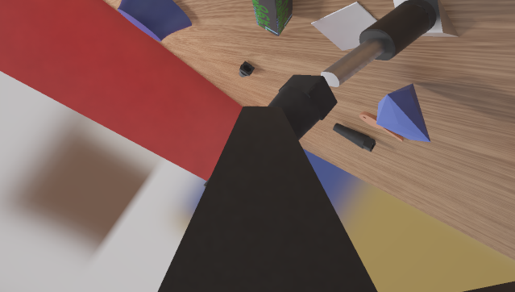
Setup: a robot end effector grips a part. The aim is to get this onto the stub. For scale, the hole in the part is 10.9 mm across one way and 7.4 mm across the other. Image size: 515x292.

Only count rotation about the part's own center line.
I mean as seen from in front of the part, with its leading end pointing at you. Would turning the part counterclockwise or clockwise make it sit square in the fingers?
counterclockwise
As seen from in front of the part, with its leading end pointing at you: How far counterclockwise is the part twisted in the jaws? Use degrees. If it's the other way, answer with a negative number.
-32.7
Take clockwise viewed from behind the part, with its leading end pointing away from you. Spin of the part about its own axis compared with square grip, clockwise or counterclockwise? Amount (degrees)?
32.7° counterclockwise
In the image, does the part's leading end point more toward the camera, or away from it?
away
